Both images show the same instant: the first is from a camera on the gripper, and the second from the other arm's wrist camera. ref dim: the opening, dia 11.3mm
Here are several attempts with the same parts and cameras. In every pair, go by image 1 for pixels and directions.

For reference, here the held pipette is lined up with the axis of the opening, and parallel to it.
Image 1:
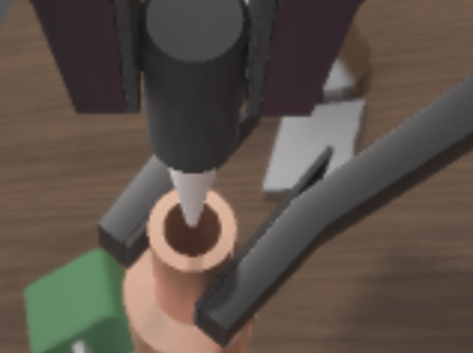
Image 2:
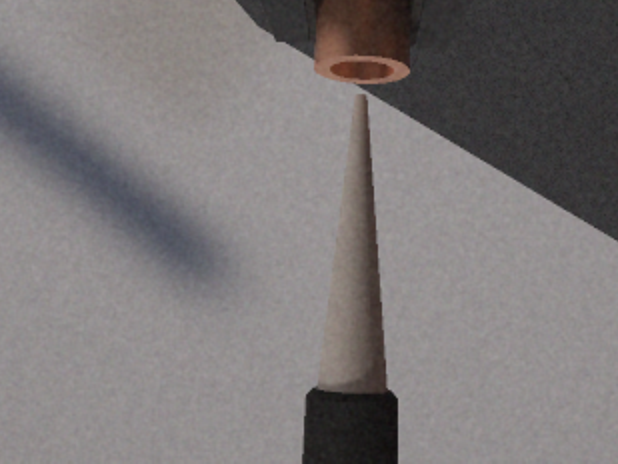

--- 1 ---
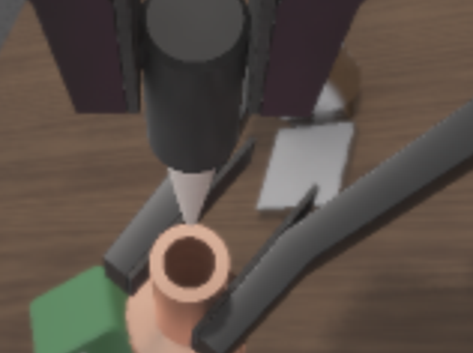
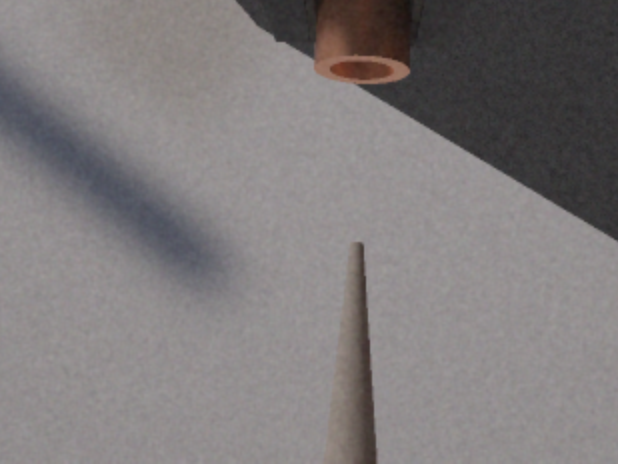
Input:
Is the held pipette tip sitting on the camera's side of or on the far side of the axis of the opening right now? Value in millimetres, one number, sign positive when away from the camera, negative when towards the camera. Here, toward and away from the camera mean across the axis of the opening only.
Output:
0

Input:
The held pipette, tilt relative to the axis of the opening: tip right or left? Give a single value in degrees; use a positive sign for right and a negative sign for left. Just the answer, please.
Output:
0

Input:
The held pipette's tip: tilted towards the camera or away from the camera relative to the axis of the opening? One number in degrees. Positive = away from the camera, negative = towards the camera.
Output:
0

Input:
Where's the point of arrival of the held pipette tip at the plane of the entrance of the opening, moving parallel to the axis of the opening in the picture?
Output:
(190, 261)

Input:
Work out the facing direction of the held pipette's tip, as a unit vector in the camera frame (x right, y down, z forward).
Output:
[0.01, 0.44, 0.90]

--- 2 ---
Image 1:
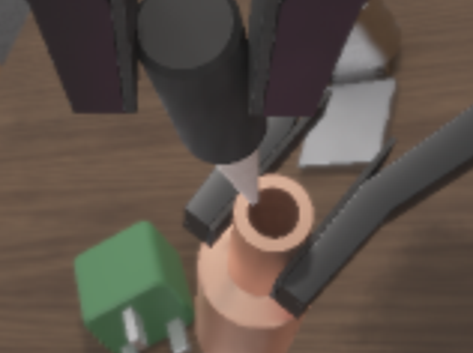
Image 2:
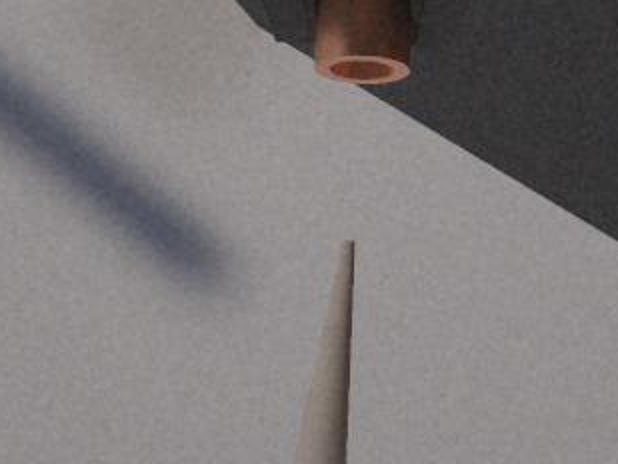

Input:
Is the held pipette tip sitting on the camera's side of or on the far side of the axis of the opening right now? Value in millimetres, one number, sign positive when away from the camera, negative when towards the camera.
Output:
-6

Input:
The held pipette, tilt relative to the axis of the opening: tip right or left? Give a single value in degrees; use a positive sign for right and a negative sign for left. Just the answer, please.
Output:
8

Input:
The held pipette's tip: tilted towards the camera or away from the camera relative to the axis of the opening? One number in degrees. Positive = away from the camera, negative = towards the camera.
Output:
4

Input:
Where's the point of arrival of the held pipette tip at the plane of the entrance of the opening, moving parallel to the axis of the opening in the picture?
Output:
(246, 236)

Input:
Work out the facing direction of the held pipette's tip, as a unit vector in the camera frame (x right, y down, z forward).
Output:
[0.17, 0.38, 0.91]

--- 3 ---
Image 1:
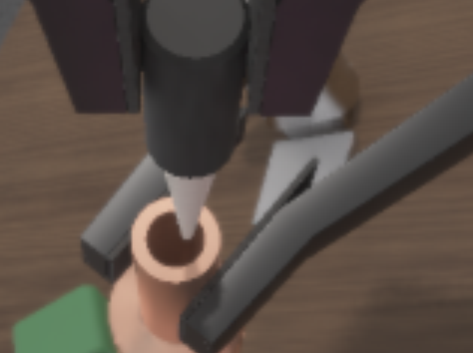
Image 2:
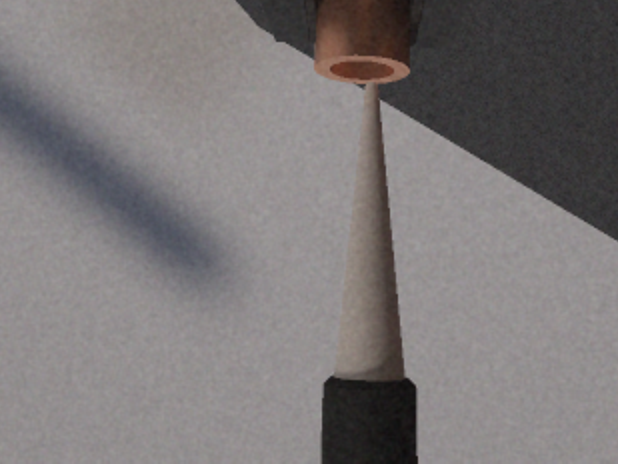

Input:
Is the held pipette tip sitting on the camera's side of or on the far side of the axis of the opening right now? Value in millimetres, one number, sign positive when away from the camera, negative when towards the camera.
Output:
0

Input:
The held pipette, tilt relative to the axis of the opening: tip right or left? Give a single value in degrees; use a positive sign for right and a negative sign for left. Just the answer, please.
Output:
-1

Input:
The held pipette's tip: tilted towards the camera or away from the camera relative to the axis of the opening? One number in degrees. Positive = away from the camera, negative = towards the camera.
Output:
1

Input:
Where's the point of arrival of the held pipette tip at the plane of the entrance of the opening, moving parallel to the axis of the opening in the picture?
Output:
(187, 238)

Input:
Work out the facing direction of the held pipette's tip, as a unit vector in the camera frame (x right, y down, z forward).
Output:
[0.00, 0.47, 0.88]

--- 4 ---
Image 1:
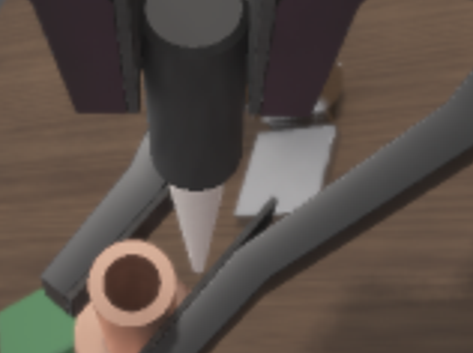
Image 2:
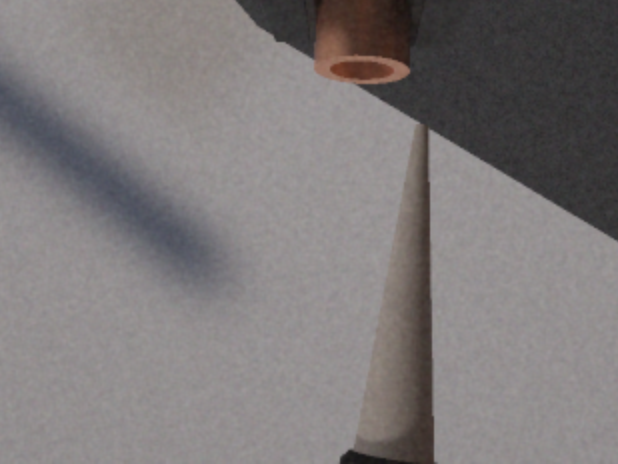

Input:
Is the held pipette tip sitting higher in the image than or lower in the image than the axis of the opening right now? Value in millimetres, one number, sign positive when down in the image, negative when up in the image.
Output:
0

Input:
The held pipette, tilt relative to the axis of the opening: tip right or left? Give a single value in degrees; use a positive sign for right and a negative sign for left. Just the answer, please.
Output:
1

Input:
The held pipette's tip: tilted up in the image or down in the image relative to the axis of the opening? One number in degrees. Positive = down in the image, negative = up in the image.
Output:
7

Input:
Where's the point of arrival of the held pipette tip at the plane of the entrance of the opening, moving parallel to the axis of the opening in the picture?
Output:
(197, 282)

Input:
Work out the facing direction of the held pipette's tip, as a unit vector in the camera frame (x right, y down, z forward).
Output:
[0.03, 0.55, 0.83]

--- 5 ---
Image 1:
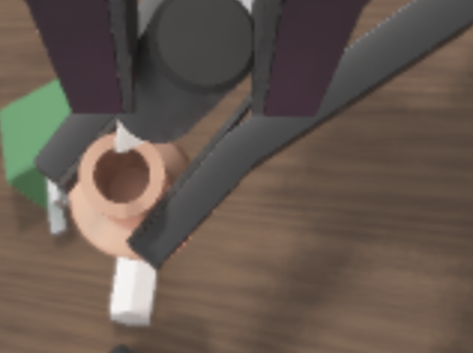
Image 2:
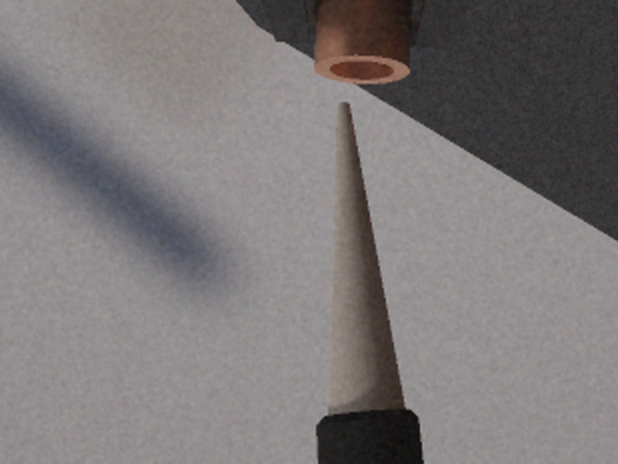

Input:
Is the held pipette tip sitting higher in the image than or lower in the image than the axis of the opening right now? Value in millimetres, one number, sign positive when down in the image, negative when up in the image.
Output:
-5

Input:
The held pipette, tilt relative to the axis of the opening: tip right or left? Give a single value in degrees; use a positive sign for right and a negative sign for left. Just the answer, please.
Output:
-11

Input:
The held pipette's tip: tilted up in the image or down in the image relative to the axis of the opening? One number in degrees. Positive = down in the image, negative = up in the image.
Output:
3

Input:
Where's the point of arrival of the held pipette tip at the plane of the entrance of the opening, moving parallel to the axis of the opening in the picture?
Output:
(122, 151)

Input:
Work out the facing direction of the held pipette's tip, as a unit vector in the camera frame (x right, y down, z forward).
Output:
[-0.17, 0.25, 0.95]
